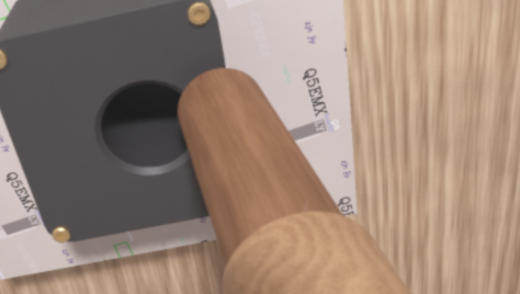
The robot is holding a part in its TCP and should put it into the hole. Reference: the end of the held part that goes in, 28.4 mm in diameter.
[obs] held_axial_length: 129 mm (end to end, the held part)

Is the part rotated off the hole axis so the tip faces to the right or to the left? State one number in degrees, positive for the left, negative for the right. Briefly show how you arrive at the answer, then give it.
Tip at (220, 108)
50 mm back along its center line: (260, 192)
If it were straight, that would be at (244, 195)
The difference has a component of 16.0 px to the right
At about 3.96 px/mm, that's 16.0 / 3.96 = 4.0 mm
Its rear end leans asin(4.0 / 50) = 5° that way, so its tip points to the left
So: 5
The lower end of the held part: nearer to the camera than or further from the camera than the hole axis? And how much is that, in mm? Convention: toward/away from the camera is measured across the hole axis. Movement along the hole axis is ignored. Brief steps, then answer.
Tip at (220, 108), hole at (148, 129)
Gap along the axis ≈ 5.3 mm
Pushed straight in, it lands at (219, 101)
Its miss has a component of 16.8 px nearer to the camera
Scale that way ≈ 2.64 px/mm
Offset = 16.8 / 2.64 = 6.4 mm
So: 6.4 mm nearer
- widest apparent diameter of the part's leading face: 88 px
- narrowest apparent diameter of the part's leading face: 76 px
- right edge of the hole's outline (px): (196, 122)
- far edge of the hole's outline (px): (156, 169)
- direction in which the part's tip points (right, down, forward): [-0.09, -0.48, 0.87]
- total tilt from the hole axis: 5°
